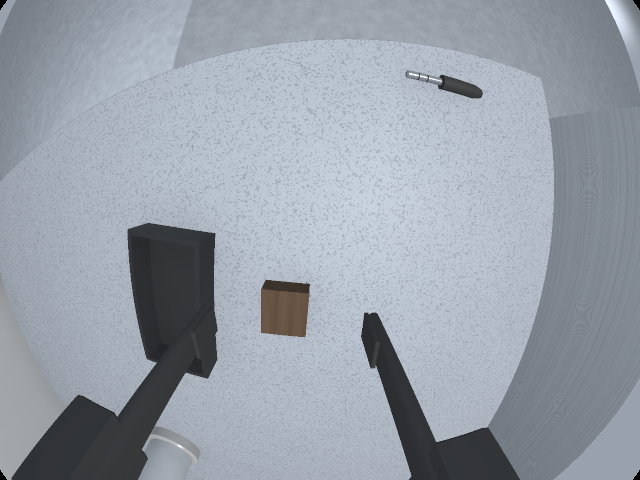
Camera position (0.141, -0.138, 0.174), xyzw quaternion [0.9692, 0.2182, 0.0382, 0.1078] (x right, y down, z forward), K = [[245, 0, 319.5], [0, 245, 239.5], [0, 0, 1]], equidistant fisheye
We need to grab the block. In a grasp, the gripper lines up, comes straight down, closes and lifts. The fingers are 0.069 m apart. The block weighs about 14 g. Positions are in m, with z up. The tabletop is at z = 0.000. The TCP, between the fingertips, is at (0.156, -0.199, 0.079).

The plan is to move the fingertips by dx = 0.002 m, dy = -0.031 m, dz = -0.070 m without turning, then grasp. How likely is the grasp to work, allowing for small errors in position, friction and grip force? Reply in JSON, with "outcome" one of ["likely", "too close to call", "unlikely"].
{"outcome": "likely"}

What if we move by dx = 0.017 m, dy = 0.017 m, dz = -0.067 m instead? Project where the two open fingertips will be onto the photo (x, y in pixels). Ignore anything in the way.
(279, 260) and (377, 262)

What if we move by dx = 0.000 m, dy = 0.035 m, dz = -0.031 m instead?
(254, 238) and (382, 242)

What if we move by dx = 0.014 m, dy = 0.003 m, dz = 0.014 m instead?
(236, 342) and (398, 345)

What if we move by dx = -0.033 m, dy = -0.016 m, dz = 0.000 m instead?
(155, 312) and (282, 326)

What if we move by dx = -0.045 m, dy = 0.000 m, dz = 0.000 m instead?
(141, 276) and (270, 287)

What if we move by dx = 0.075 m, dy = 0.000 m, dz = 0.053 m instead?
(375, 458) and (513, 419)

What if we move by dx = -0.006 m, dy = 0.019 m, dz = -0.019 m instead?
(227, 266) and (362, 271)

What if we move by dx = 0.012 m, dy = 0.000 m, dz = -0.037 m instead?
(255, 296) and (368, 298)
